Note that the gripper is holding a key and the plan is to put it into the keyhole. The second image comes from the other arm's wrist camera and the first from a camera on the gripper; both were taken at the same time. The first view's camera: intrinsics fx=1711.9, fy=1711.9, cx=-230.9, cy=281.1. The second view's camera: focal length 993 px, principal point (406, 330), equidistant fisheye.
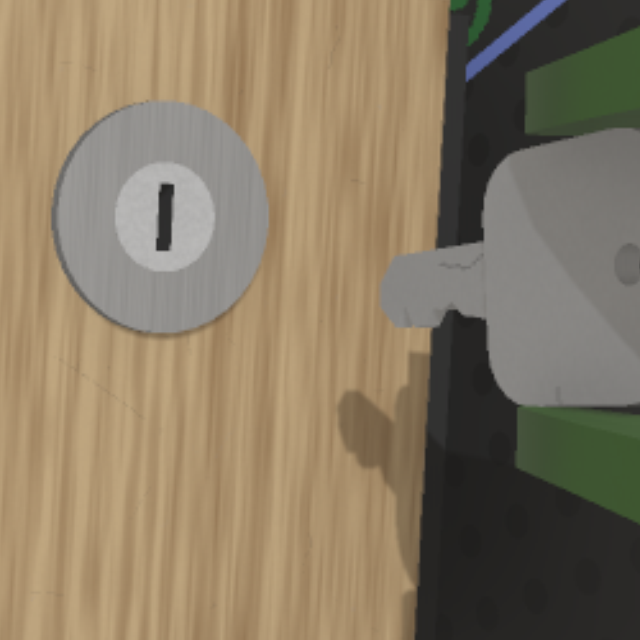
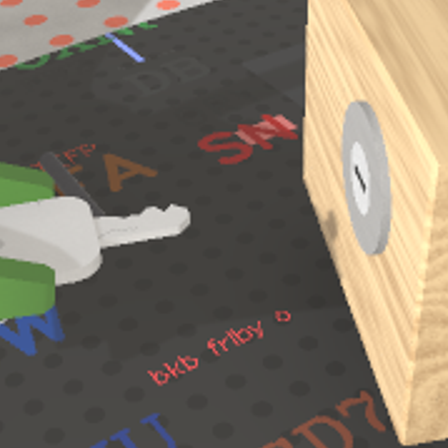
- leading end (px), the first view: (387, 296)
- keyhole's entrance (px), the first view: (165, 217)
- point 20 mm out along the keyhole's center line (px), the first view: (242, 214)
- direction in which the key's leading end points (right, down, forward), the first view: [-0.24, 0.08, 0.97]
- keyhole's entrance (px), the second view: (360, 178)
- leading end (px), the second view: (188, 215)
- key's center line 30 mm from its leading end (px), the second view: (48, 240)
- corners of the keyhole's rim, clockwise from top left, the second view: (355, 161), (366, 187), (365, 195), (354, 170)
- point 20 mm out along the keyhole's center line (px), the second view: (262, 189)
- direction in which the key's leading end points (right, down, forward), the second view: [0.92, -0.19, 0.34]
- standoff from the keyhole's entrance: 3.45 cm
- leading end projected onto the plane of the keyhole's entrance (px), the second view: (347, 196)
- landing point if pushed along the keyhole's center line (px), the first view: (235, 289)
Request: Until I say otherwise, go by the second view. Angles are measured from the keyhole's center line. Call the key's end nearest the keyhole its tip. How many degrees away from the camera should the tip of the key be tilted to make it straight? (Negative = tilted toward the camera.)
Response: -5°
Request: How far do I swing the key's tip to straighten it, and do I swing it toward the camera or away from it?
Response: 5°, toward the camera
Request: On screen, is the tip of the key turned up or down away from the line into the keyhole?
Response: up
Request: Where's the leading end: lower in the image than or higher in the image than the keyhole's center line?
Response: lower
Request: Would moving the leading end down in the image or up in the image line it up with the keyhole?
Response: up
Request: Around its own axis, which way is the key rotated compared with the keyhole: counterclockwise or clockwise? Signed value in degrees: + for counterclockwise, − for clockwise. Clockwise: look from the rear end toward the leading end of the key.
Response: 2
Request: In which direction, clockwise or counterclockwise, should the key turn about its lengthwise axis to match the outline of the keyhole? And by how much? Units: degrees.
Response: clockwise, 2 deg
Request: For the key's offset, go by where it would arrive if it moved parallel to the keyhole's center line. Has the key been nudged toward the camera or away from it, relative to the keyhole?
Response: Away from it
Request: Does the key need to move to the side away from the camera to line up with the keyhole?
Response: No
